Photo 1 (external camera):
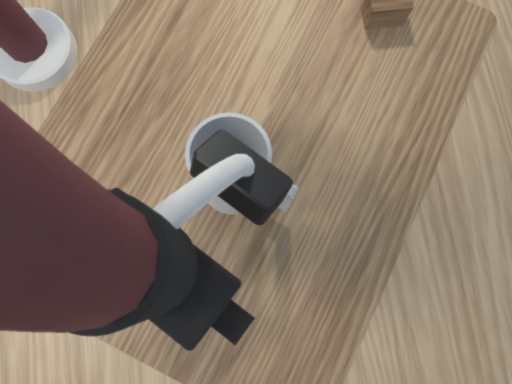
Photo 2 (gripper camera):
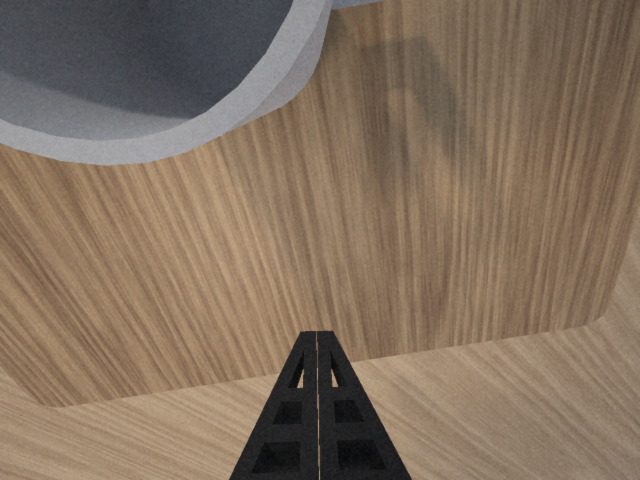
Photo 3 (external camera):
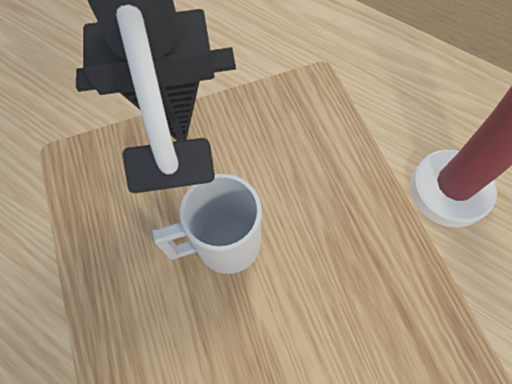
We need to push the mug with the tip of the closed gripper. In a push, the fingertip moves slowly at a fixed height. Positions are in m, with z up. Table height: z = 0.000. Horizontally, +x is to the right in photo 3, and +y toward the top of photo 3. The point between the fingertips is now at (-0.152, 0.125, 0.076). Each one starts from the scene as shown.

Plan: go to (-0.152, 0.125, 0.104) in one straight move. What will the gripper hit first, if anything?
Nothing

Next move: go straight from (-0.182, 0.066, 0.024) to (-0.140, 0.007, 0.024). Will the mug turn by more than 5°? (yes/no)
yes
